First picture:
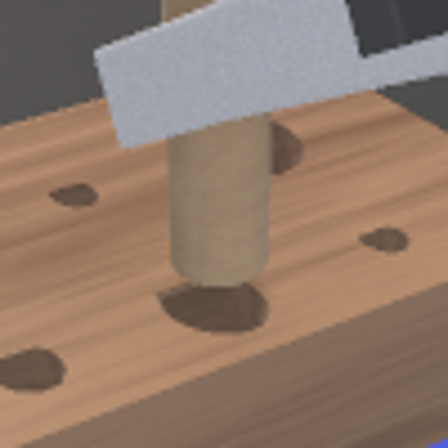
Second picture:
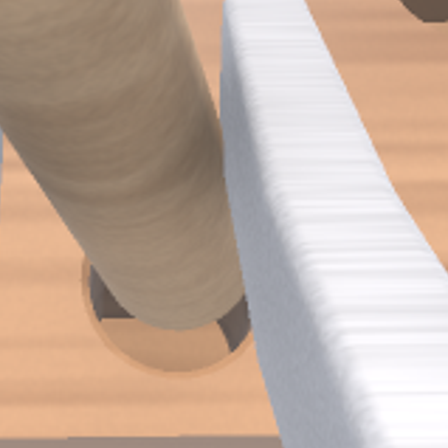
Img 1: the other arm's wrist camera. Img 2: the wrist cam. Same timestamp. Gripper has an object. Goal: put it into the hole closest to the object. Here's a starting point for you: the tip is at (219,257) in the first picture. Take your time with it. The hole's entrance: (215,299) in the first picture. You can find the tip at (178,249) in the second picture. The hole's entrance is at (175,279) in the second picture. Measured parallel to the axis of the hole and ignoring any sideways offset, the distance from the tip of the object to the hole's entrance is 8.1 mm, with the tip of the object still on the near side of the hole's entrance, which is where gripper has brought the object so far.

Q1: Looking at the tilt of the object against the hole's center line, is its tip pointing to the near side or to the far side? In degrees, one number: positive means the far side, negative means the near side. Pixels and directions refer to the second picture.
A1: 3

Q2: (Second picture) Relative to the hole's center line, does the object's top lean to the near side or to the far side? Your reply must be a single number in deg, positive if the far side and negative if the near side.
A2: -3

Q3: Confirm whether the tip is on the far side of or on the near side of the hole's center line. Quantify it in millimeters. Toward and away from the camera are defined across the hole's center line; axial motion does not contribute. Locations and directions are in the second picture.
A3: Far side, 0.8 mm

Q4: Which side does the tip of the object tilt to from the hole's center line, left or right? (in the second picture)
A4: Right

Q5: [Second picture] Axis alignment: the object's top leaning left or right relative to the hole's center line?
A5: Left
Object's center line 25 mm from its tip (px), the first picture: (217,137)
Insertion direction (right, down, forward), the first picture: [-0.04, 0.81, 0.58]
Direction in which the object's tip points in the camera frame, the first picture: [0.12, 0.73, 0.67]
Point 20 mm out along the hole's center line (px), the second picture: (186,221)
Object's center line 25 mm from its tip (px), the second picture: (140,171)
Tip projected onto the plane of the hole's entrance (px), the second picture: (174,272)
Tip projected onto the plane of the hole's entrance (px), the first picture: (212,297)

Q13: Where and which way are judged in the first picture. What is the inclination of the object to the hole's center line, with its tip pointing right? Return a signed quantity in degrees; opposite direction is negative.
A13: 7

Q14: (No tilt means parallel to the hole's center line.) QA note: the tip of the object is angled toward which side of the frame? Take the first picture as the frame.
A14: Right
